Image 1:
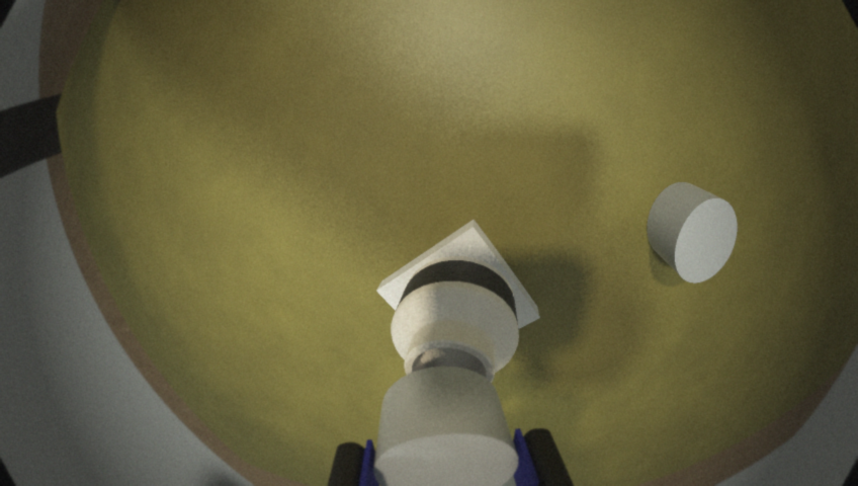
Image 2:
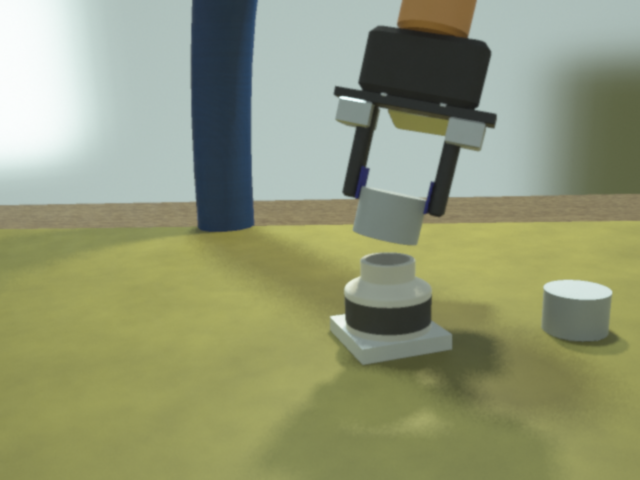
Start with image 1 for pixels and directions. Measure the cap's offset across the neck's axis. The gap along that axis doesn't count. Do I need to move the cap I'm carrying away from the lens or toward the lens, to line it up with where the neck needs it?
I need to move it toward the lens.

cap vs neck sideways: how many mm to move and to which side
0.6 mm, right

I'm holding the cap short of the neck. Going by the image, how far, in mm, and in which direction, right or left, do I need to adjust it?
0.6 mm, right

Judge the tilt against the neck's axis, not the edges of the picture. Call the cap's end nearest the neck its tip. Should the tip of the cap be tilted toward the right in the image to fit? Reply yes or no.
yes

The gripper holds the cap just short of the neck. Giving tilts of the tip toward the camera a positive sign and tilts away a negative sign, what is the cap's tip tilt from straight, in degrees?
-10.6°
